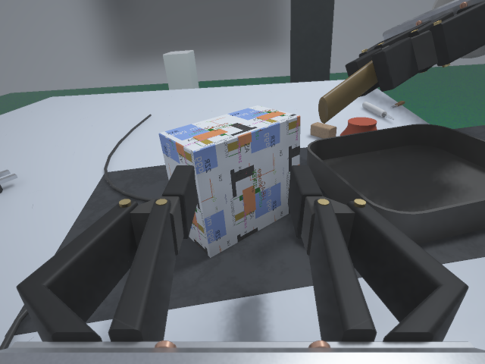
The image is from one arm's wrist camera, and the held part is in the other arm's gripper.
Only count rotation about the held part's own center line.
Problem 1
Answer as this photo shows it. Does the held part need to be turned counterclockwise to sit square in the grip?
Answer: yes
